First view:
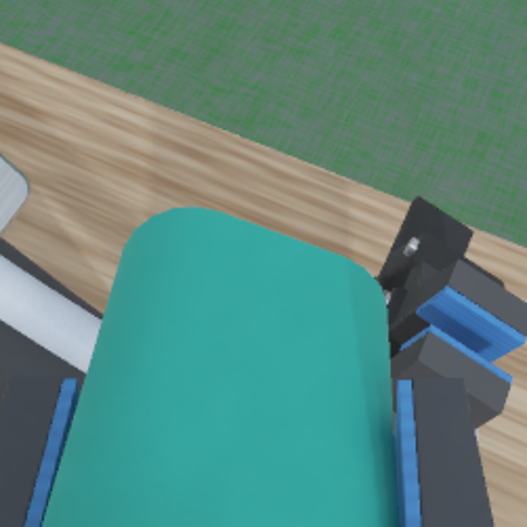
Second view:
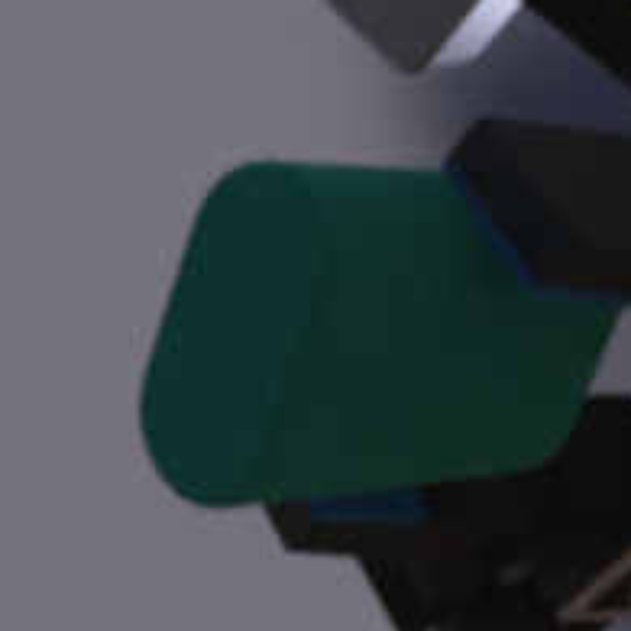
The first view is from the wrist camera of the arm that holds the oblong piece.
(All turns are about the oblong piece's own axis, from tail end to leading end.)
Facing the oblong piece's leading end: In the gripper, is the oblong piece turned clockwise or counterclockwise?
Counterclockwise
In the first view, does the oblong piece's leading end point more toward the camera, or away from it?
Away
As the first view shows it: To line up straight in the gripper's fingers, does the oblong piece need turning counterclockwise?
Yes
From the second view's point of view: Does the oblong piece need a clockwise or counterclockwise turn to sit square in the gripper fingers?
Clockwise
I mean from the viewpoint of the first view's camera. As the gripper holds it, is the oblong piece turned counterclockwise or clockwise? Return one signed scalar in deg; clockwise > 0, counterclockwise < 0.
22
